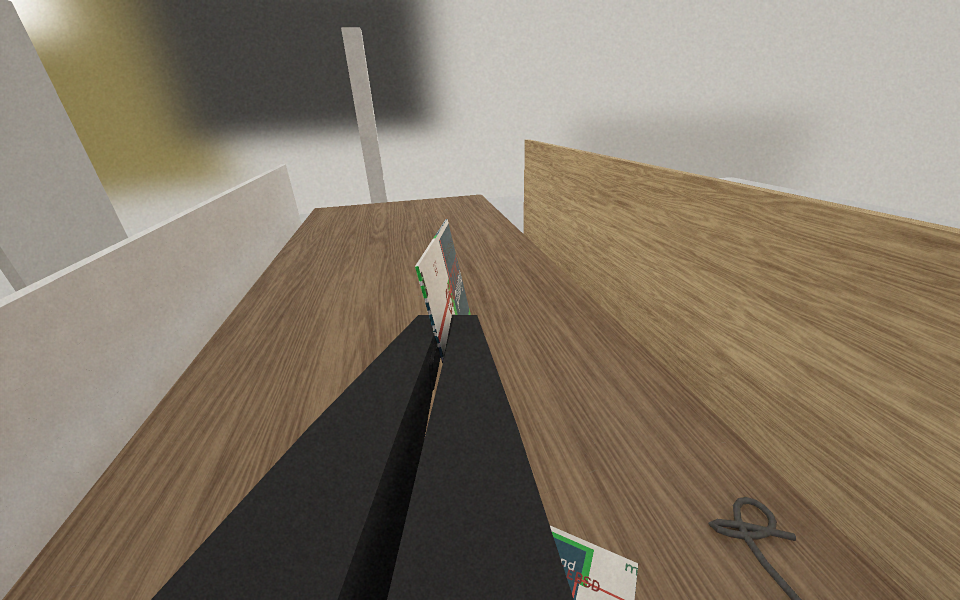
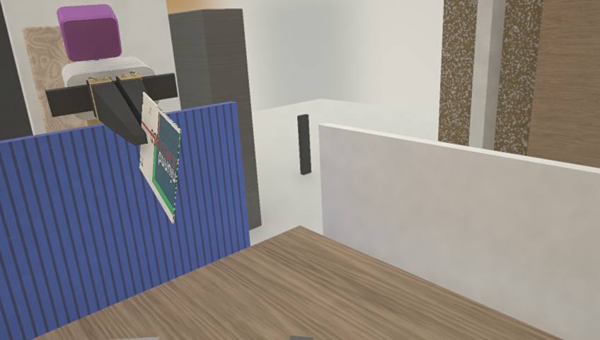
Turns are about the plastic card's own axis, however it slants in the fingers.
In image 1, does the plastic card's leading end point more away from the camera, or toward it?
Away

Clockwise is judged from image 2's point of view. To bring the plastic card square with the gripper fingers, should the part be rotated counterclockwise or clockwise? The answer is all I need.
Counterclockwise
